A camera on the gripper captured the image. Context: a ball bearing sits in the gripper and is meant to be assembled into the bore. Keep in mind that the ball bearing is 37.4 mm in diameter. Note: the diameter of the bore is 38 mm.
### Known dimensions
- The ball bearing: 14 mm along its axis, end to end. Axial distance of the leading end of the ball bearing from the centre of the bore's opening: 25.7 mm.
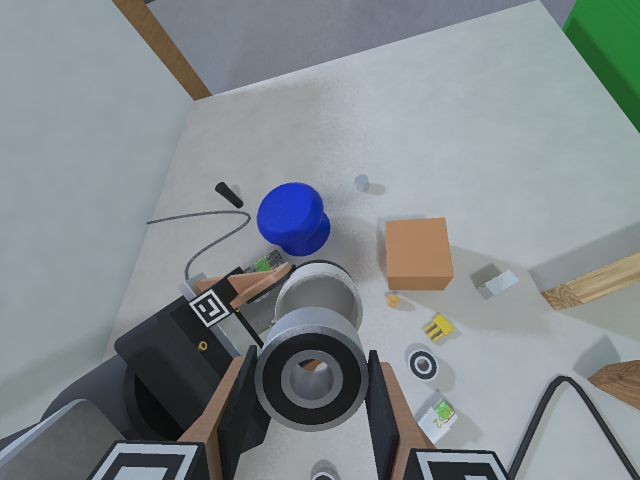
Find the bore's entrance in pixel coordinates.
(319, 313)
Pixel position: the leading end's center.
(313, 353)
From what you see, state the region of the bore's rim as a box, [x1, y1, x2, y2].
[279, 275, 358, 349]
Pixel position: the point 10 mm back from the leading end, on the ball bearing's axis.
(312, 371)
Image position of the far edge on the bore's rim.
(318, 349)
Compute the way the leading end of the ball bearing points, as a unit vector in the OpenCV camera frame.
[-0.02, -0.10, 0.99]
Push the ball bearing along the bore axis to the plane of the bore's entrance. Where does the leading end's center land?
(314, 321)
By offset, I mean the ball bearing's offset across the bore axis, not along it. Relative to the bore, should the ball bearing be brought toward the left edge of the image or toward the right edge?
It should be brought toward the right edge.
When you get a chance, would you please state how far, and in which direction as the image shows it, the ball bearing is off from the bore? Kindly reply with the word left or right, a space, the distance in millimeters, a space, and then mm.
left 2.1 mm
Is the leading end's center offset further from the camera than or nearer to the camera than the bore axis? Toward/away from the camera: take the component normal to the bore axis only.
Further
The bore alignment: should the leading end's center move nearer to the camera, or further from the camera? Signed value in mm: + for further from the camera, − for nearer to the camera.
-4.2
